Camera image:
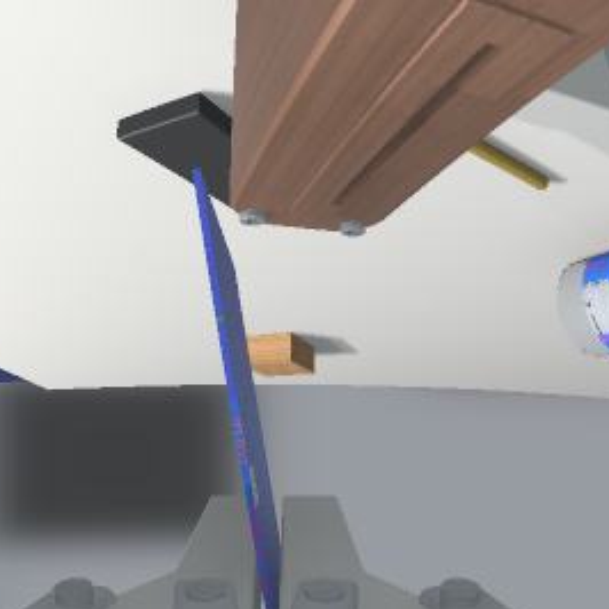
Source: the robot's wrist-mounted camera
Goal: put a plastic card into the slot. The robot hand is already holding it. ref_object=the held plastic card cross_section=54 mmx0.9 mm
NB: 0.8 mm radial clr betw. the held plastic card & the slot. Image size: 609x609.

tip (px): (218, 228)
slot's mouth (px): (398, 139)
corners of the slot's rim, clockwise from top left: (486, 42), (503, 48), (342, 205), (329, 204)
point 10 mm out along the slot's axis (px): (401, 197)
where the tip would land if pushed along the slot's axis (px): (220, 155)
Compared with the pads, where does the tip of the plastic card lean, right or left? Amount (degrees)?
left, 9°
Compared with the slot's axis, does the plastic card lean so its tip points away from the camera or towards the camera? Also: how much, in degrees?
towards, 6°
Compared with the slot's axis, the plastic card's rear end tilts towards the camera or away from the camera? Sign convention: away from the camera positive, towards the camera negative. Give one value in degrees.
6
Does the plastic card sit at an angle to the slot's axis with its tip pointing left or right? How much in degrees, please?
left, 9°
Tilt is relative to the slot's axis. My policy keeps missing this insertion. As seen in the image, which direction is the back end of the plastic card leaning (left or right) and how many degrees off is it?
Right, 9 degrees
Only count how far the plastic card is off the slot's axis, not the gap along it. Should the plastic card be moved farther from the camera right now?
No
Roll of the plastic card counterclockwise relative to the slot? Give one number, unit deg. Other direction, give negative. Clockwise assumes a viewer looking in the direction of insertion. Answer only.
16
